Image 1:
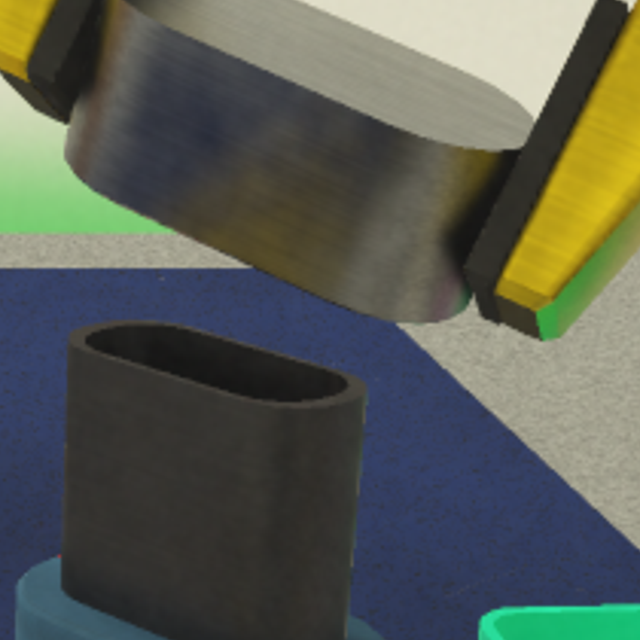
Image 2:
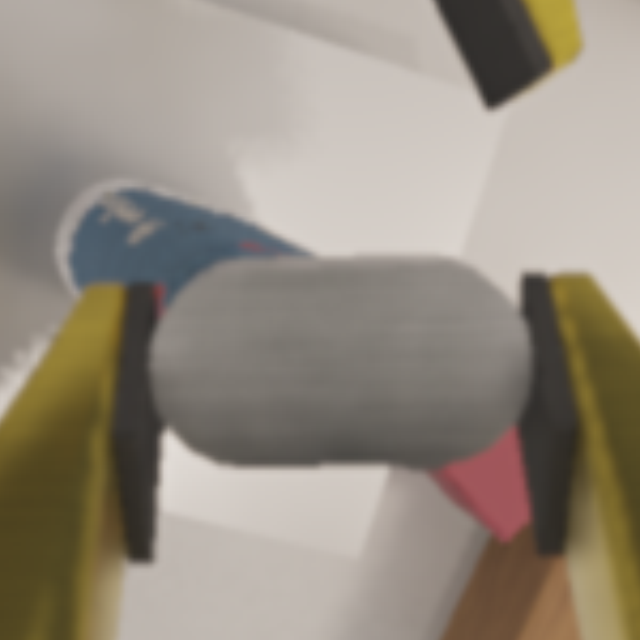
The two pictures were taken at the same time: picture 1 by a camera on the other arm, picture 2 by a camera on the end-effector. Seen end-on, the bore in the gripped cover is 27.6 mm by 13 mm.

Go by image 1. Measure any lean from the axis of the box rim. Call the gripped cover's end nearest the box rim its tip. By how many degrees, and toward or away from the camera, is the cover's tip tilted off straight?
10 degrees, away from the camera.
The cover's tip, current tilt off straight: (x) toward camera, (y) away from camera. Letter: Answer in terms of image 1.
y
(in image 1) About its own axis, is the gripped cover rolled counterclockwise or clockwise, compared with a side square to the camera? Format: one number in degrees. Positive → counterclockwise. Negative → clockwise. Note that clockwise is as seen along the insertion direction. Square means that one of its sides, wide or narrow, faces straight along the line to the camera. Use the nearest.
-16
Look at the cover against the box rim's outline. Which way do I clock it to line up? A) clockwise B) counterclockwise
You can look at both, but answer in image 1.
A
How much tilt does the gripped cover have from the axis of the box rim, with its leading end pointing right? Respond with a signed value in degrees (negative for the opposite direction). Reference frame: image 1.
-14
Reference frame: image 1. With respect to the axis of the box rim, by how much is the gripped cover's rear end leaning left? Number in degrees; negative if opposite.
-14
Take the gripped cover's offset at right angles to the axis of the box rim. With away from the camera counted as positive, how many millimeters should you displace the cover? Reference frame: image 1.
9.7 mm
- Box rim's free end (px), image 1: (213, 361)
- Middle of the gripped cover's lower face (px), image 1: (266, 222)
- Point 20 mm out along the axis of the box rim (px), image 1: (228, 102)
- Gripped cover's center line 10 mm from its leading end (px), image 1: (308, 93)
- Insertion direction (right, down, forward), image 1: [-0.05, 0.93, 0.37]
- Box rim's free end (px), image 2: (360, 395)
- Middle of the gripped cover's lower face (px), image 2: (337, 347)
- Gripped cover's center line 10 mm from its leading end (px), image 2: (339, 363)
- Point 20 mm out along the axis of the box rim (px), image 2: (431, 445)
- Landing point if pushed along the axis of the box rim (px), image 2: (296, 321)
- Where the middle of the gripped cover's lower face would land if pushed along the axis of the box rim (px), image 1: (254, 400)
